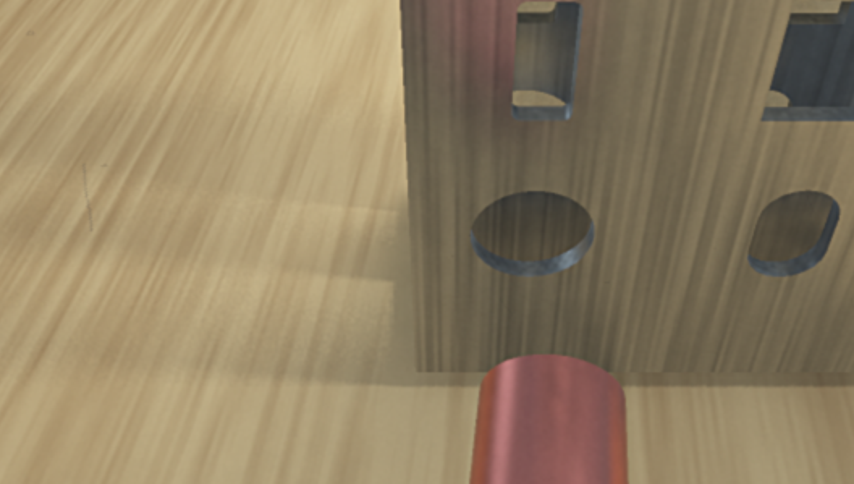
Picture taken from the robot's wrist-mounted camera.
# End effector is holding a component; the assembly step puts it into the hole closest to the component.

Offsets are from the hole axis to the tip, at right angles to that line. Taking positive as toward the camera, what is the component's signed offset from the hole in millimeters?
+3.5 mm

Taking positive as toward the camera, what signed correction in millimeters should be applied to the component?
-3.5 mm

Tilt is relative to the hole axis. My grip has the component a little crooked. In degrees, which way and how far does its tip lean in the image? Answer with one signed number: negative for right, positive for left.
-7°
